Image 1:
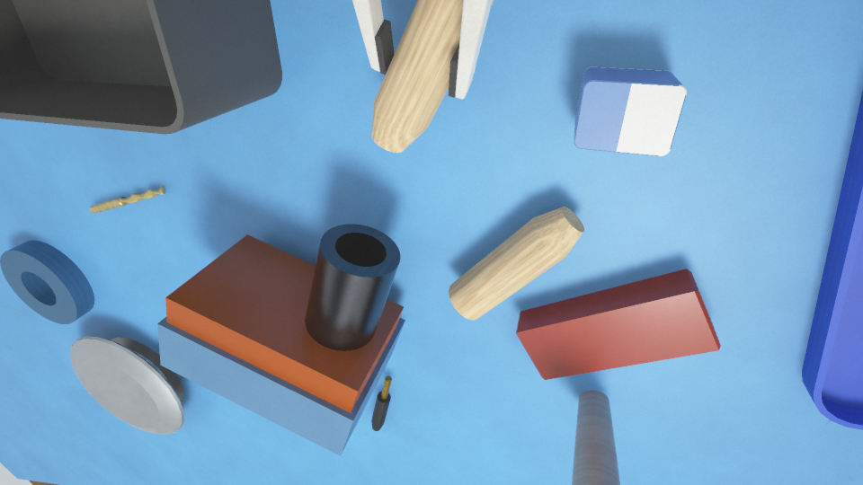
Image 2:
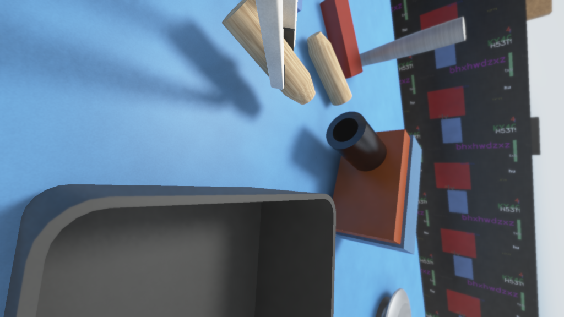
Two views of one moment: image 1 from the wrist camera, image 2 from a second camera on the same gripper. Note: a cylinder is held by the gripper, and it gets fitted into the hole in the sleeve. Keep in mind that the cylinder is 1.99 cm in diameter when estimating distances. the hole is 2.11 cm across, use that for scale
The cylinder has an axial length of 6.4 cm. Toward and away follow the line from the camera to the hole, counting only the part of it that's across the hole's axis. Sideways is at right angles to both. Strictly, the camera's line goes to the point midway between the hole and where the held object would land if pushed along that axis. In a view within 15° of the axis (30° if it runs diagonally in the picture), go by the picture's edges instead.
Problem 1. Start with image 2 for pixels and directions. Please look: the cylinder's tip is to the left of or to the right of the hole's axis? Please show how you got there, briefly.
Tip at (307, 97), hole at (344, 129)
Gap along the axis ≈ 46.3 mm
Pushed straight in, it lands at (340, 132)
Its miss has a component of 4.7 px to the left
Scale that way ≈ 1.34 px/mm
Offset = 4.7 / 1.34 = 3.5 mm
Answer: Left
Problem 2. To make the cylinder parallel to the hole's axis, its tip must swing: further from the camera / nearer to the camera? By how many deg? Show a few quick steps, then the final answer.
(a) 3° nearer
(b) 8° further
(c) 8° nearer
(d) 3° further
Tip at (307, 97)
50 mm back along its center line: (254, 31)
If it were straight, that would be at (252, 40)
The difference has a component of 5.2 px further from the camera
At about 0.71 px/mm, that's 5.2 / 0.71 = 7.3 mm
Its rear end leans asin(7.3 / 50) = 8° that way, so its tip points nearer to the camera
Answer: b
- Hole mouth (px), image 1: (361, 248)
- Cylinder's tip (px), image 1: (387, 142)
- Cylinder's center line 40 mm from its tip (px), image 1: (440, 32)
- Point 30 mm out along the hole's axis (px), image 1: (378, 186)
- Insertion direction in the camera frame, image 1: [-0.29, 0.78, 0.56]
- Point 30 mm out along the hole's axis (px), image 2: (324, 108)
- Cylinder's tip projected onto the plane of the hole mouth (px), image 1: (360, 243)
